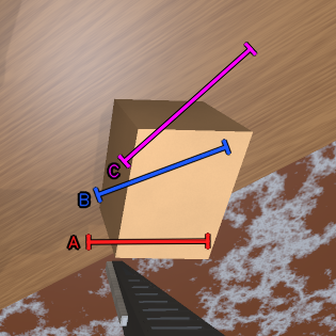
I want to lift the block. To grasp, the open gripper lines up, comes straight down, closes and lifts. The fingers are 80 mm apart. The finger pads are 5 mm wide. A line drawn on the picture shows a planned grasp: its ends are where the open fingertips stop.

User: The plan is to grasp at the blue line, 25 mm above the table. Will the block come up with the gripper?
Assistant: Yes
